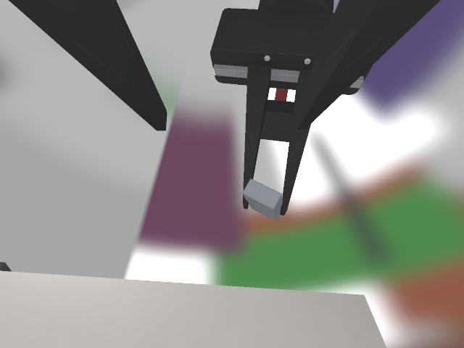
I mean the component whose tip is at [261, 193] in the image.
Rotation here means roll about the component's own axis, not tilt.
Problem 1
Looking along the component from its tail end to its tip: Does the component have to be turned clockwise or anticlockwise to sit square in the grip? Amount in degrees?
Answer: Clockwise, 19 deg
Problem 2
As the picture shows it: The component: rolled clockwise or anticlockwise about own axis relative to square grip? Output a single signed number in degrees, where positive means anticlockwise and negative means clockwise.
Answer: -19
